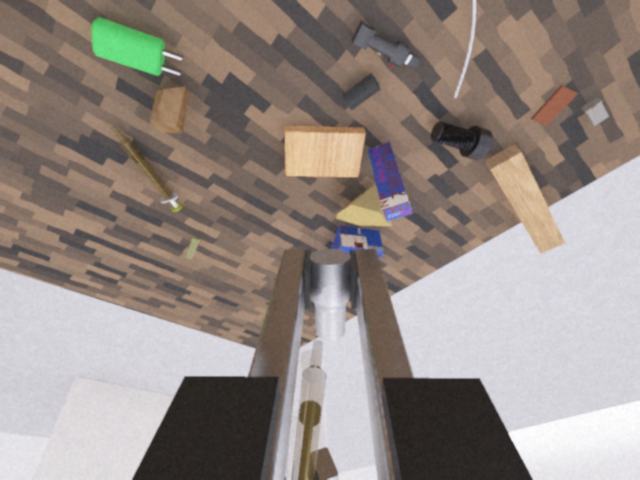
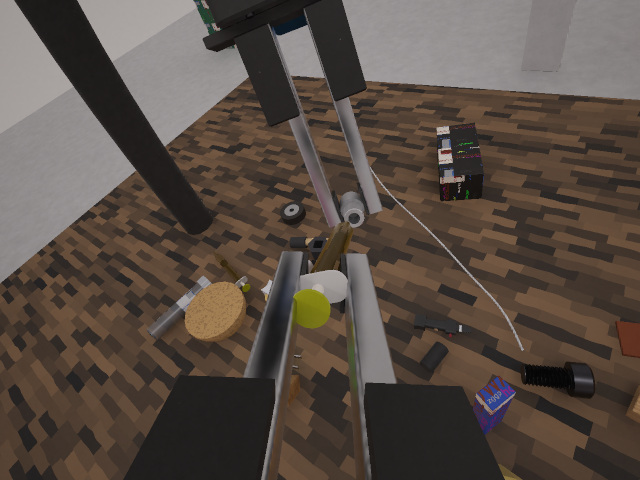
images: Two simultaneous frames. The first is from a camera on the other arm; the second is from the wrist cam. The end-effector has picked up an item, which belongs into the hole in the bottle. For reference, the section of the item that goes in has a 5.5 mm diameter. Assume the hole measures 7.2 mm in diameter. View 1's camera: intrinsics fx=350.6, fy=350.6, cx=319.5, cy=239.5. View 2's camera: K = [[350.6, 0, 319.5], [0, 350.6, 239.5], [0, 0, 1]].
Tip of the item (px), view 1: (318, 342)
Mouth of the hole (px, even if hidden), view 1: (330, 332)
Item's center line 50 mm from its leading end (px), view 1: (307, 439)
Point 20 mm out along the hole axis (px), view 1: (330, 370)
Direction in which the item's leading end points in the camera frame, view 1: [0.10, -0.97, -0.23]
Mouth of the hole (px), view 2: (354, 218)
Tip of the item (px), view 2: (346, 224)
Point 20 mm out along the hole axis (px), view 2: (356, 229)
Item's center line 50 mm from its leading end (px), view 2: (334, 251)
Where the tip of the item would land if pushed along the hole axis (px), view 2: (346, 221)
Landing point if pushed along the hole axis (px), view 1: (317, 331)
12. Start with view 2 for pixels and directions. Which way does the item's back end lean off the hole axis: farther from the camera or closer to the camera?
Closer
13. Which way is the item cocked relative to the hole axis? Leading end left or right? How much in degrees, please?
Right, 8°
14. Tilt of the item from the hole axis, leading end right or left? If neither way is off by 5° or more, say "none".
Right
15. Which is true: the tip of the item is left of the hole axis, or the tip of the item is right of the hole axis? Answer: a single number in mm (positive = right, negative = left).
-5.3
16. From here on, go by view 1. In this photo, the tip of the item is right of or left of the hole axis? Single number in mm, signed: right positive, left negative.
-5.4
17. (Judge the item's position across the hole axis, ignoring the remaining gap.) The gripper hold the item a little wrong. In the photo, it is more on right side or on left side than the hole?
Left side
